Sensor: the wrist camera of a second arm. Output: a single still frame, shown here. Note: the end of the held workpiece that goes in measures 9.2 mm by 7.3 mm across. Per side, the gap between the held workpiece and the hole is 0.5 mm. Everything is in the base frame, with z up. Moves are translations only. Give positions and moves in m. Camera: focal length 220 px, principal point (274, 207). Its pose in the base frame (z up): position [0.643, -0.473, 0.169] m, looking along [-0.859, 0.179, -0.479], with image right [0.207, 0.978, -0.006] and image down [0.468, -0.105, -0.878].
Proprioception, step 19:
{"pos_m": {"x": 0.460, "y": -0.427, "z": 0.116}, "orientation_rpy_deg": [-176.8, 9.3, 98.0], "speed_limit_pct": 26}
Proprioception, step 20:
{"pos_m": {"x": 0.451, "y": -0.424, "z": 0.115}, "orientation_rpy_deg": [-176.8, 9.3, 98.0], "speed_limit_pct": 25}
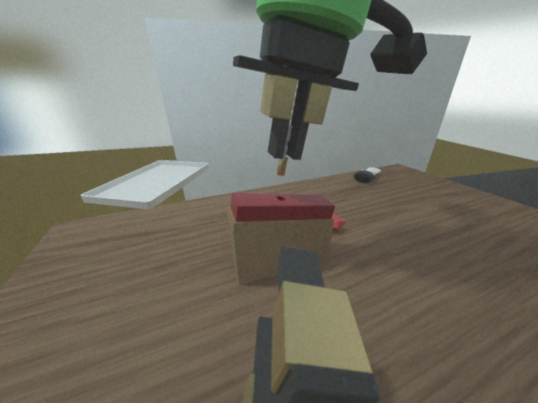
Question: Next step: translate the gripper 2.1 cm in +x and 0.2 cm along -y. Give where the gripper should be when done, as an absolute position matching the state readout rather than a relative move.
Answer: {"x": 0.472, "y": -0.426, "z": 0.115}
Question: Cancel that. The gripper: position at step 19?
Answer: {"x": 0.460, "y": -0.427, "z": 0.116}
